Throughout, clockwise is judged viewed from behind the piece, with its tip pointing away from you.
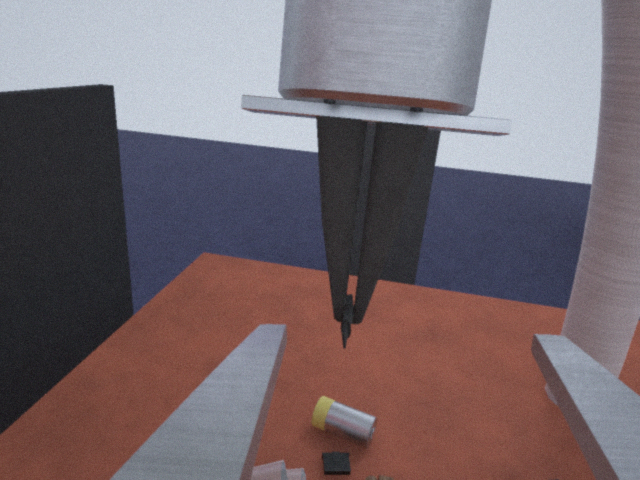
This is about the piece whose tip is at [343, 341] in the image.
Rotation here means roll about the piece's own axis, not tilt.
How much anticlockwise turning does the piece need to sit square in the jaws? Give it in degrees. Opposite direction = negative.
12
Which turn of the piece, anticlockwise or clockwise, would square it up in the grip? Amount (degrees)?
12° anticlockwise
